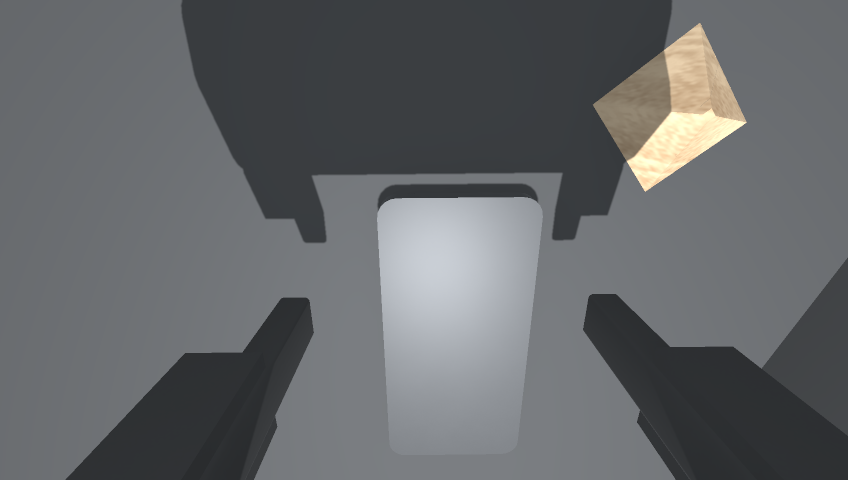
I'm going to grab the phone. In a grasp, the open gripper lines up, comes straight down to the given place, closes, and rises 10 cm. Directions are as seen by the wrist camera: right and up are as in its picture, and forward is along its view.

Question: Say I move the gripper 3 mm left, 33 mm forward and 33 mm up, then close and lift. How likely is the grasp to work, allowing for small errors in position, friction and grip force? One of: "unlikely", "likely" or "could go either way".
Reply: likely

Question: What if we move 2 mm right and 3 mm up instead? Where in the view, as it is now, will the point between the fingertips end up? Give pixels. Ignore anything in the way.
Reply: [454, 305]

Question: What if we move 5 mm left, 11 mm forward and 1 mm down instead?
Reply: [435, 311]

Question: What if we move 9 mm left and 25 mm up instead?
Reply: [426, 251]

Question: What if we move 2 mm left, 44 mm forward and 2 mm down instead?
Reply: [439, 300]

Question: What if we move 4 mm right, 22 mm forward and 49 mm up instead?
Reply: [454, 195]

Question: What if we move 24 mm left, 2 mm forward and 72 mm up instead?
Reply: [387, 131]
